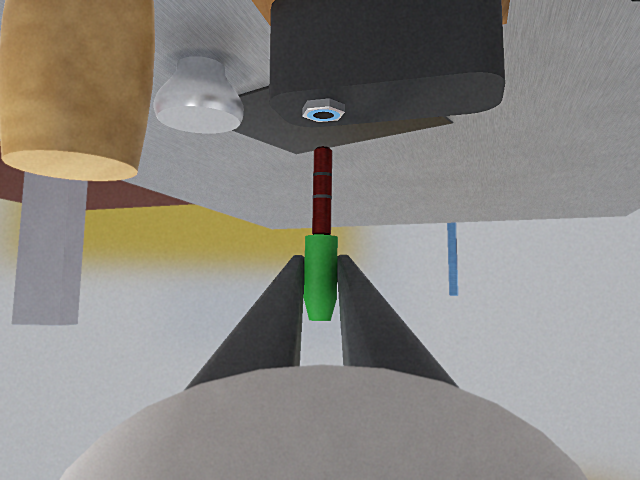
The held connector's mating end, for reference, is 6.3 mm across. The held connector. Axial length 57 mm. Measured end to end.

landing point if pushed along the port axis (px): (323, 122)
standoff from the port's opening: 8.9 mm
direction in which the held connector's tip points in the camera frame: [0.02, -0.99, 0.14]
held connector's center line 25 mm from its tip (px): (321, 221)
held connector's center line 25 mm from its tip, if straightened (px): (322, 221)
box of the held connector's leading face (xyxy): [316, 146, 329, 149]
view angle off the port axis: 70°
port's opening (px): (323, 115)
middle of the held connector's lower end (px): (323, 148)
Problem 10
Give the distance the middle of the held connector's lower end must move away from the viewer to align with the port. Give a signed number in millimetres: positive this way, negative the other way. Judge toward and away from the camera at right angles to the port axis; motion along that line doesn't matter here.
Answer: -7.0
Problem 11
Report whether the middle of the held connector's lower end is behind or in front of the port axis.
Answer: behind
